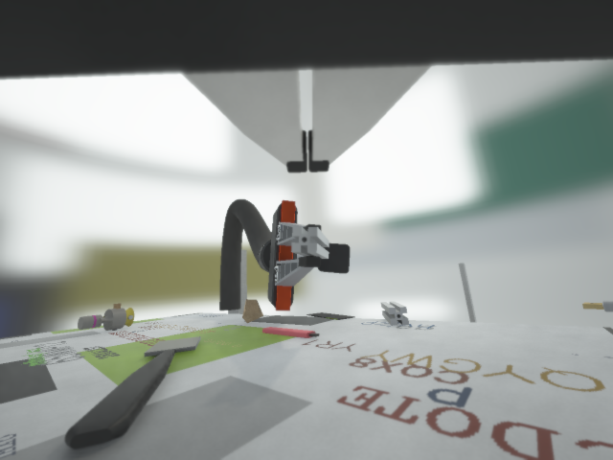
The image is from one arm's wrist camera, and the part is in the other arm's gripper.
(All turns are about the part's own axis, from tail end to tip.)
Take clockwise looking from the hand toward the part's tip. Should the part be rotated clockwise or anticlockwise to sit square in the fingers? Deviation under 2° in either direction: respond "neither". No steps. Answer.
neither
